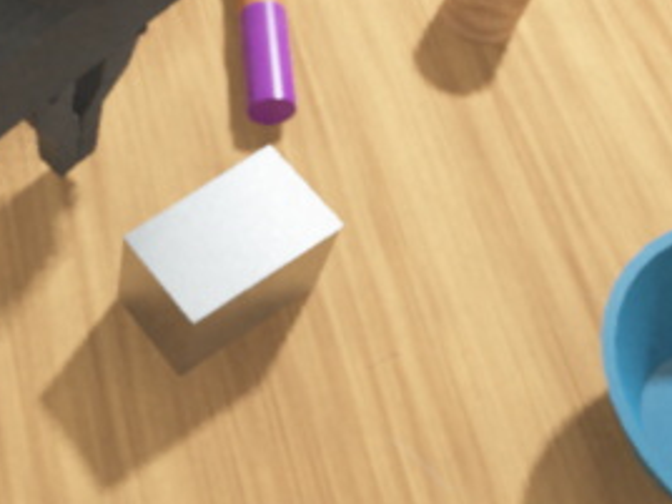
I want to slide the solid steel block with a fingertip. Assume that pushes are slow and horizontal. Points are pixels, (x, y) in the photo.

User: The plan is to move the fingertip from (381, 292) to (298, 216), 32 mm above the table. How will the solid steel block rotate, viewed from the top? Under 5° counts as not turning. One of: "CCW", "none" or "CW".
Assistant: CCW
